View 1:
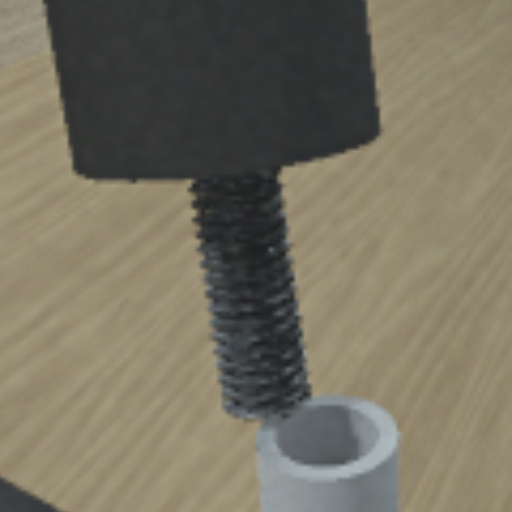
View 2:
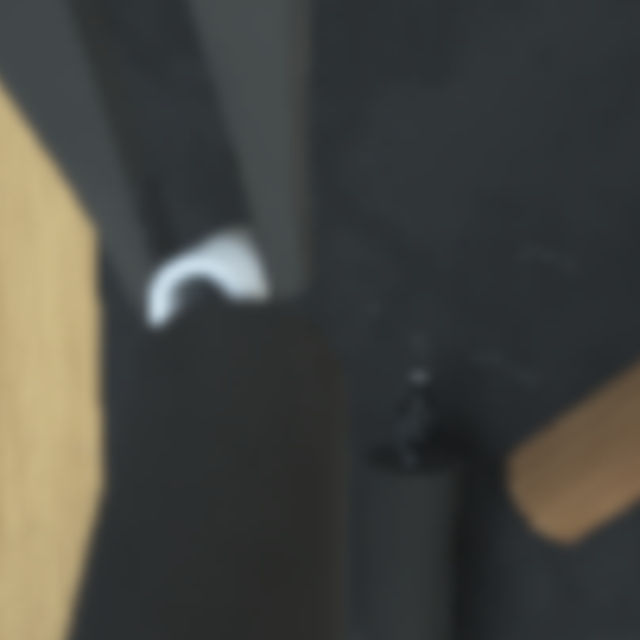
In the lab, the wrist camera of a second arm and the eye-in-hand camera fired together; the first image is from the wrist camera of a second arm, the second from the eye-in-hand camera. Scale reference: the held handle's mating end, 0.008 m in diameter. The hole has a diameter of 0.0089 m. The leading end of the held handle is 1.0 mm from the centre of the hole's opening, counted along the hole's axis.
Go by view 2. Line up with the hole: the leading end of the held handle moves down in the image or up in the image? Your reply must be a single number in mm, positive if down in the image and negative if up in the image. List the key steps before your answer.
Tip at x=246, y=325, hole at x=198, y=308
Gap along the axis ≈ 1.0 mm
Pushed straight in, it lands at x=248, y=324
Its miss has a component of 14.1 px down in the image
Scale that way ≈ 8.21 px/mm
Offset = 14.1 / 8.21 = 1.7 mm
=> -1.7
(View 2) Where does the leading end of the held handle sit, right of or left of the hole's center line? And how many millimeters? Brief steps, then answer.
Tip at x=246, y=325, hole at x=198, y=308
Gap along the axis ≈ 1.0 mm
Pushed straight in, it lands at x=248, y=324
Its miss has a component of 48.9 px right
Scale that way ≈ 8.01 px/mm
Offset = 48.9 / 8.01 = 6.1 mm
=> right, 6.1 mm
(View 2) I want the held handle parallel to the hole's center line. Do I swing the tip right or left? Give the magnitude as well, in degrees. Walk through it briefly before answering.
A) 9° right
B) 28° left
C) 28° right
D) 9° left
Tip at x=246, y=325
50 mm back along its center line: x=223, y=515
If it were straight, that would be at x=137, y=426
The difference has a component of 79.7 px right
At about 10.15 px/mm, that's 79.7 / 10.15 = 7.9 mm
Its tail end leans asin(7.9 / 50) = 9° that way, so its tip points left
=> A
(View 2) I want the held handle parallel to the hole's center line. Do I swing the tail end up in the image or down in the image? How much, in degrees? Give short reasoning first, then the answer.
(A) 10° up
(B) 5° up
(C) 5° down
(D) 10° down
Tip at x=246, y=325
50 mm back along its center line: x=223, y=515
If it were straight, that would be at x=137, y=426
The difference has a component of 90.0 px down in the image
At about 10.09 px/mm, that's 90.0 / 10.09 = 8.9 mm
Its tail end leans asin(8.9 / 50) = 10° that way, so its tip points up in the image
=> A
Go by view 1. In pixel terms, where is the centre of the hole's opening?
x=327, y=435
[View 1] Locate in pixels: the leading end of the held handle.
x=267, y=403
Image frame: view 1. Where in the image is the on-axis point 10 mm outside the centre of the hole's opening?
x=323, y=335
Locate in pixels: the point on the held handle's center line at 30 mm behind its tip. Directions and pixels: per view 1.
x=216, y=55
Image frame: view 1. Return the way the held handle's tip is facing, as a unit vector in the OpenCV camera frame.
[0.10, 0.95, 0.30]
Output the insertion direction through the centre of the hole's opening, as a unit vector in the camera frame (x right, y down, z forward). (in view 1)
[-0.01, 0.87, 0.50]
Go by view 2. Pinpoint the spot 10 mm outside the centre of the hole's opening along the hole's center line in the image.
x=179, y=324
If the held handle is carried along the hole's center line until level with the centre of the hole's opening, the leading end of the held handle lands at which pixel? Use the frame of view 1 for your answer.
x=268, y=412
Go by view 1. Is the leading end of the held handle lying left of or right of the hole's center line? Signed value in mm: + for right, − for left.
-5.0
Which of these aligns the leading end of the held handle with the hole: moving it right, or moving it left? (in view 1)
right
